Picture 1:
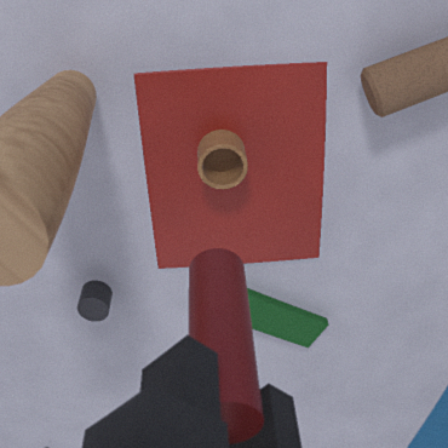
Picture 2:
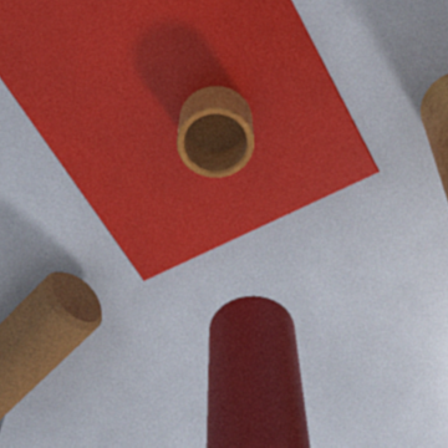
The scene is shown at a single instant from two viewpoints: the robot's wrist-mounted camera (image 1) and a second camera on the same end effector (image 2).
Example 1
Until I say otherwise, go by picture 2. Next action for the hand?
Move the held cylinder 8.1 mm to the left and 3.0 mm nearer to the camera. Then guide it straight in.
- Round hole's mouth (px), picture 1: (222, 167)
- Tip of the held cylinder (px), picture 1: (216, 270)
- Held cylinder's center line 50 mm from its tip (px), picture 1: (223, 393)
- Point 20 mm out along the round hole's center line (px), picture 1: (225, 188)
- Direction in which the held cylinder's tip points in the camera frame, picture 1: [-0.01, -0.43, 0.90]
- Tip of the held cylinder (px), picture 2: (251, 331)
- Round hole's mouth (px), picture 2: (215, 143)
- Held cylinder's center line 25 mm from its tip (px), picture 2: (256, 420)
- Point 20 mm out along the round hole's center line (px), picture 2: (214, 174)
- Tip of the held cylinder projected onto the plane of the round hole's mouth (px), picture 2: (242, 152)
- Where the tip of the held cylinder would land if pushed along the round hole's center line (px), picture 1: (209, 156)

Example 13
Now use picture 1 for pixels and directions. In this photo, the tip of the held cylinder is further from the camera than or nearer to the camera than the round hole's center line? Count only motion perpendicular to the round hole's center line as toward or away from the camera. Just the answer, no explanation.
Nearer

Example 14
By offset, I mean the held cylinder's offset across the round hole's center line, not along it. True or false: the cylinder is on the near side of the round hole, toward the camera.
True
